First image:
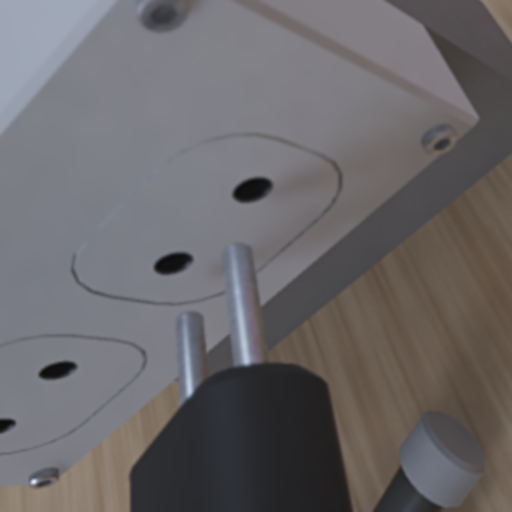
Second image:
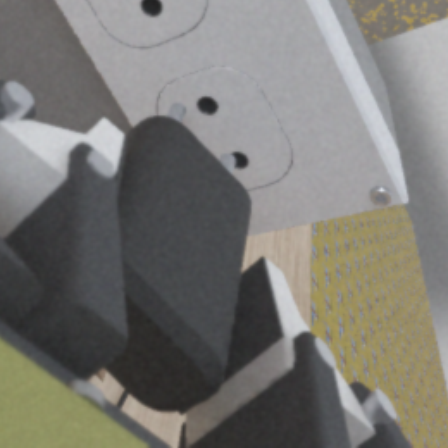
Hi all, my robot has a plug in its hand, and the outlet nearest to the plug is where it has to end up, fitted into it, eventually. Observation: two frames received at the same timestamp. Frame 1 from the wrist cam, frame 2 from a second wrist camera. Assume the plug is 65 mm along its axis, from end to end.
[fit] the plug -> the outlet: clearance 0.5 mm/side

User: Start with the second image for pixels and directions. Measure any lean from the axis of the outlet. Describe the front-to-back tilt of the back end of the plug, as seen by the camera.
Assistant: Leaning toward the camera
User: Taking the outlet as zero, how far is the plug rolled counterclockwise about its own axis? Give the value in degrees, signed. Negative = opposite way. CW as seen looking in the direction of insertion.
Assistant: 17
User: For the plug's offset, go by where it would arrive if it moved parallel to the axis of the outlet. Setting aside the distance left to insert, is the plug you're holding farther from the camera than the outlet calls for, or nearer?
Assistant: Nearer
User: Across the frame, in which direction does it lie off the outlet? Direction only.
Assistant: left
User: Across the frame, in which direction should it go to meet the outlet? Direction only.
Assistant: right
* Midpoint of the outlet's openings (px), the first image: (212, 227)
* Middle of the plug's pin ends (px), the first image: (211, 284)
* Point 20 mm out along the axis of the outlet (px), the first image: (241, 355)
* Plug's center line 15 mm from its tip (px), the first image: (221, 386)
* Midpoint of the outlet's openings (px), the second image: (223, 133)
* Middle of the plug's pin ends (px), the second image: (203, 134)
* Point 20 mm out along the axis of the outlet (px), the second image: (208, 179)
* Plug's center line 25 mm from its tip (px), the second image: (182, 188)
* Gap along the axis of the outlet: 6 mm
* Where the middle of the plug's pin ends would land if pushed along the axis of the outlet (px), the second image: (207, 121)
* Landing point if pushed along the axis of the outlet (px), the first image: (203, 249)
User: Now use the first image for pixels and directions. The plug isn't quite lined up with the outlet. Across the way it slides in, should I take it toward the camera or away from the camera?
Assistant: toward
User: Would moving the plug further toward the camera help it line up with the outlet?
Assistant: Yes
